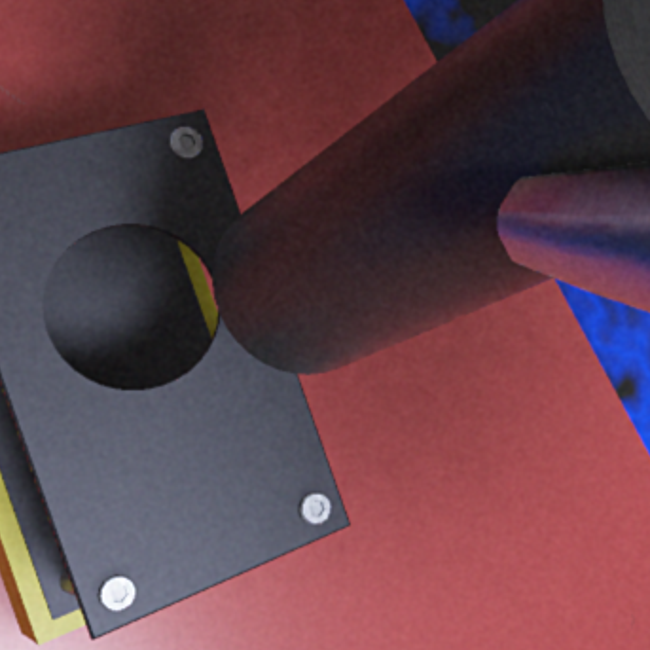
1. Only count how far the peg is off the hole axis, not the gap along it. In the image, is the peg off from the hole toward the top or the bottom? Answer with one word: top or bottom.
bottom
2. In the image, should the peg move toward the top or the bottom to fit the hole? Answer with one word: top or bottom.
top
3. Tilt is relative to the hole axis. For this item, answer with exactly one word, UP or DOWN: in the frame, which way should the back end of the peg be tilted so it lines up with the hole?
DOWN
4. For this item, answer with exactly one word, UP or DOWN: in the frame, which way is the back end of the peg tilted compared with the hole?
UP
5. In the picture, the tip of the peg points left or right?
left
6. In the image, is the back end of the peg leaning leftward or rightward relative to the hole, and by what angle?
Rightward, 5°
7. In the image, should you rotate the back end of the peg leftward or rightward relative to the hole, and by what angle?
Leftward, 5°
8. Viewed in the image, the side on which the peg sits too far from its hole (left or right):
Right
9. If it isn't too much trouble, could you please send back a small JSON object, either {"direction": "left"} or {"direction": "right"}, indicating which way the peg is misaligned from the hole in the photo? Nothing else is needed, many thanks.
{"direction": "right"}
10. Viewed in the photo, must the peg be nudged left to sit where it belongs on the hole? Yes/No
Yes
